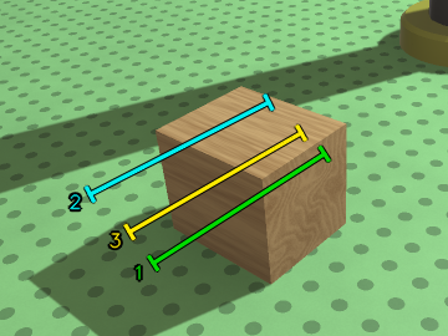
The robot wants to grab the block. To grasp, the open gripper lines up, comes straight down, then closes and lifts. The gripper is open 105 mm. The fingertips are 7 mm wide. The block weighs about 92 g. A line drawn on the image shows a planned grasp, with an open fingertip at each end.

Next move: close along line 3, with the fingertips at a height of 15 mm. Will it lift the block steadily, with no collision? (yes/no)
yes
